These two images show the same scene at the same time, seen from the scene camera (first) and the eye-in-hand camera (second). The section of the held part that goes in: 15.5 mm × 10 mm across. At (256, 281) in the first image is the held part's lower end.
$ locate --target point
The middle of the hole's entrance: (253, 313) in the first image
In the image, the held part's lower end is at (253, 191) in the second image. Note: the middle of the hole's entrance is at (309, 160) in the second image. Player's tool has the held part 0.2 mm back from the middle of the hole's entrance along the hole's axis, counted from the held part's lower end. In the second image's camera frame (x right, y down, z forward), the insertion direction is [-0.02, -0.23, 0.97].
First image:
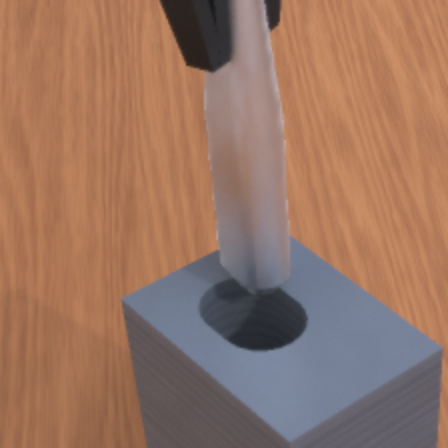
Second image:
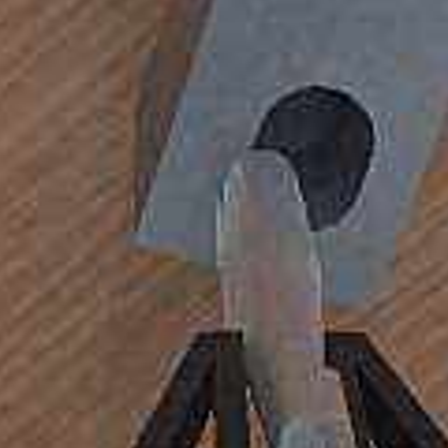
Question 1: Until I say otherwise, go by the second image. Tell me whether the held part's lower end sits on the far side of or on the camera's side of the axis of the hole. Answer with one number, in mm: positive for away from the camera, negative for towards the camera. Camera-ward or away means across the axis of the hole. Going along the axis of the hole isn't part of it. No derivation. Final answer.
2.8

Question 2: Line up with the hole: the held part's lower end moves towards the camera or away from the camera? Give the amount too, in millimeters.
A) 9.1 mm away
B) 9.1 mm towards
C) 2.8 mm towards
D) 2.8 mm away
C

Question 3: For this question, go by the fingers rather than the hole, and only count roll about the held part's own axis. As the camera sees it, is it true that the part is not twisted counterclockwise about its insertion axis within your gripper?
Yes

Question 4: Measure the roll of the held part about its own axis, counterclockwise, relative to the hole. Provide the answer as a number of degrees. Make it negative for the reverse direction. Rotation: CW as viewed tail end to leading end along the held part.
0

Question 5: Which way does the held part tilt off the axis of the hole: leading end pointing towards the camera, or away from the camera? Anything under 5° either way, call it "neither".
neither

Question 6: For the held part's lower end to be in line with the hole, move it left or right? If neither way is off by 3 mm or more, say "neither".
Right

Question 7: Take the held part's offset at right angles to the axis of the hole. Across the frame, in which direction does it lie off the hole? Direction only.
left
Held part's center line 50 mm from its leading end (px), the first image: (238, 43)
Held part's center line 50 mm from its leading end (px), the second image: (281, 345)
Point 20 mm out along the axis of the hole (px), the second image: (323, 212)
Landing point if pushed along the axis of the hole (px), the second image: (253, 191)
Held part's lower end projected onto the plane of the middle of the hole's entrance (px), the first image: (256, 281)

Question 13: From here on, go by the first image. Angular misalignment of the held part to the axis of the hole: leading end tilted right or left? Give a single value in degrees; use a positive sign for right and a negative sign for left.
0
